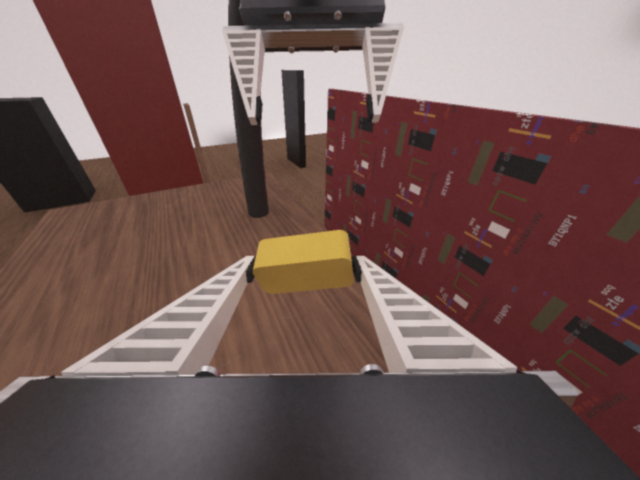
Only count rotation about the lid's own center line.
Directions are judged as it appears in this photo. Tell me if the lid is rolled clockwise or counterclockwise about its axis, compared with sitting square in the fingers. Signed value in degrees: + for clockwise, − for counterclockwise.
-10
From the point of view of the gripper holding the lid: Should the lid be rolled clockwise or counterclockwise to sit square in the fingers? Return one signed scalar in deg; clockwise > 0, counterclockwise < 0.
10
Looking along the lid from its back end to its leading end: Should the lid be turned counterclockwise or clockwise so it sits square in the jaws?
Clockwise
